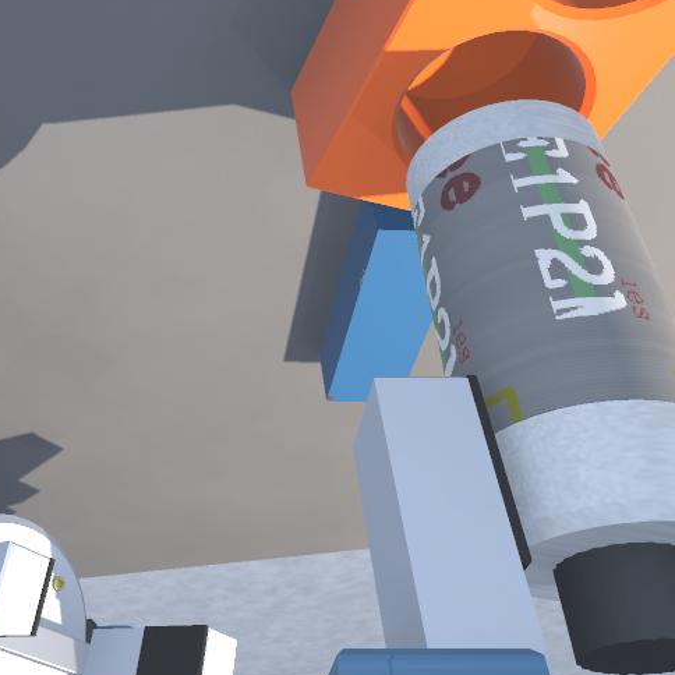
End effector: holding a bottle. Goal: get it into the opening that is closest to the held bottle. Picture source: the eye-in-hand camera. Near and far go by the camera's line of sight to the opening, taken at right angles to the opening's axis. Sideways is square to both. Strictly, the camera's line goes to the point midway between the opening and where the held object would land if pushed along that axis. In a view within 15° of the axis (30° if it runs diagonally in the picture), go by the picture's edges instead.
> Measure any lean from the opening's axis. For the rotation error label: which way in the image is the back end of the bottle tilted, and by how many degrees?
Left, 3.4°
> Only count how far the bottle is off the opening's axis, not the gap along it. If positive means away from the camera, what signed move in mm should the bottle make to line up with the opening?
-2 mm
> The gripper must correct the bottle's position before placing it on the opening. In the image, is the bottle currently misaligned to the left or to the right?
To the left
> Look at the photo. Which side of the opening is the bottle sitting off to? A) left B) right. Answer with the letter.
A
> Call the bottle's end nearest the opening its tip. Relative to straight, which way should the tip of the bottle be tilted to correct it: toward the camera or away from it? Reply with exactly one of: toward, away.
away
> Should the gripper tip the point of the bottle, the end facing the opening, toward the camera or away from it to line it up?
Away from it
